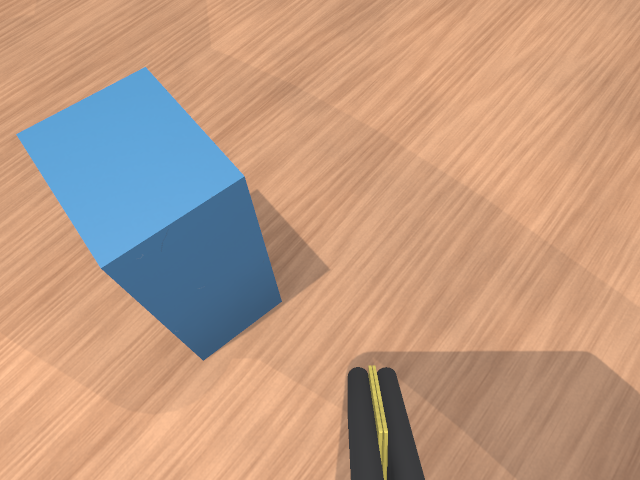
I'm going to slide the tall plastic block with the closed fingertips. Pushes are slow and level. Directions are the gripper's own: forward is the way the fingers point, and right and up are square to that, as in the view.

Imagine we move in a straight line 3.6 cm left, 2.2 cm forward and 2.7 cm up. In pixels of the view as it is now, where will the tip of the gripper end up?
(252, 278)

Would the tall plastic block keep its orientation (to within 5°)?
No

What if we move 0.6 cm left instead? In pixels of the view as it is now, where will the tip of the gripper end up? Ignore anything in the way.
(350, 393)
